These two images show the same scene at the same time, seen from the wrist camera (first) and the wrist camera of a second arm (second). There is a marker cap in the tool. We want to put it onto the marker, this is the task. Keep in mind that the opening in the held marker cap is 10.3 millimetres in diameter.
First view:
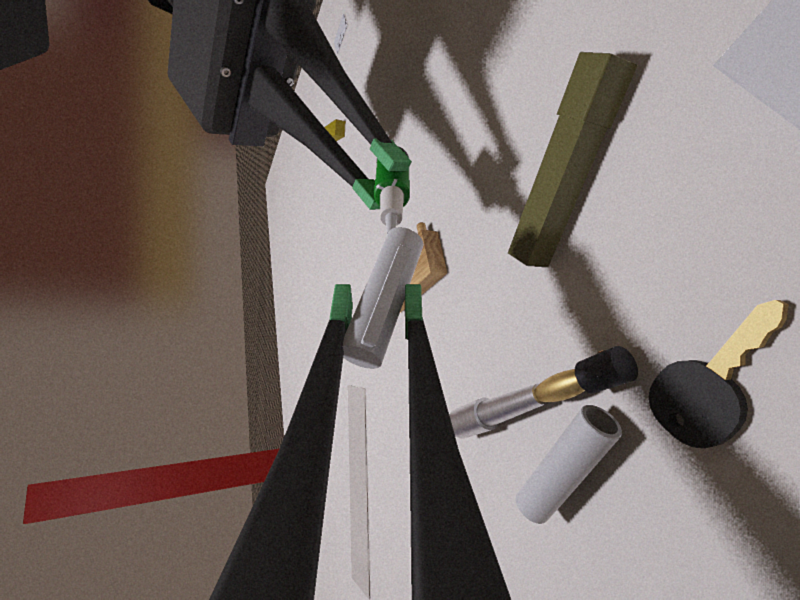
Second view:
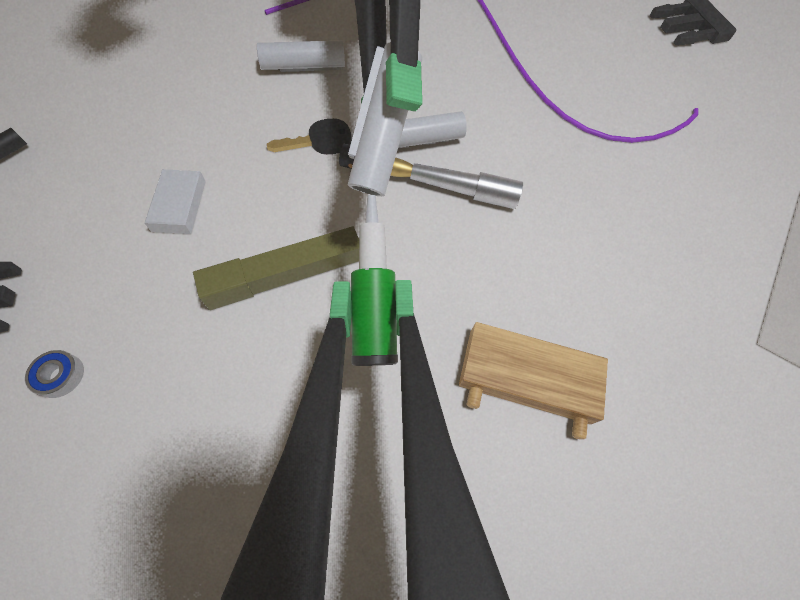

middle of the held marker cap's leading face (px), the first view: (405, 240)
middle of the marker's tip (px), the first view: (390, 233)
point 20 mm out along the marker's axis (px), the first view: (389, 270)
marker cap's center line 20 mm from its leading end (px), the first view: (388, 284)
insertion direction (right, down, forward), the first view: [0.00, -0.70, 0.71]
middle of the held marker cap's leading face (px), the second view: (366, 190)
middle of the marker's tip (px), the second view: (371, 196)
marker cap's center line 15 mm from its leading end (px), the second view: (377, 148)
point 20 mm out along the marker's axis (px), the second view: (370, 138)
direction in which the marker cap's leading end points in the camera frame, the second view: [-0.27, 0.96, 0.07]
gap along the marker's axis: 4 mm
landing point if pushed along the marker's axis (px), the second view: (366, 201)
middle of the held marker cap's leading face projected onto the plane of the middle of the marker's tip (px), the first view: (405, 234)
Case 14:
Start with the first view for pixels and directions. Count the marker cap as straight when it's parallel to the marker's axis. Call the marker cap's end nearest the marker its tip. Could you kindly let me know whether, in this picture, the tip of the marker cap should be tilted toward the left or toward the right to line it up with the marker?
The tip should be tilted toward the left.
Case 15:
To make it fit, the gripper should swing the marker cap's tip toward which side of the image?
Left
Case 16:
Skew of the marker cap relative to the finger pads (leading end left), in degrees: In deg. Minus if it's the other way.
-16
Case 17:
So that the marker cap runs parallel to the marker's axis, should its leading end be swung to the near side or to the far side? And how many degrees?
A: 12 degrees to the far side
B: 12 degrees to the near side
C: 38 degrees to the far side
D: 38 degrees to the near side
A
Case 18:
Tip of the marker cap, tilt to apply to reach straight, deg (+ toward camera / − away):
-12°
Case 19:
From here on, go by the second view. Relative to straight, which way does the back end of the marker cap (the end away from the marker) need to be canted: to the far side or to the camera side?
Far side
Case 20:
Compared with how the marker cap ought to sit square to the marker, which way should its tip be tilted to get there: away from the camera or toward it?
Toward it
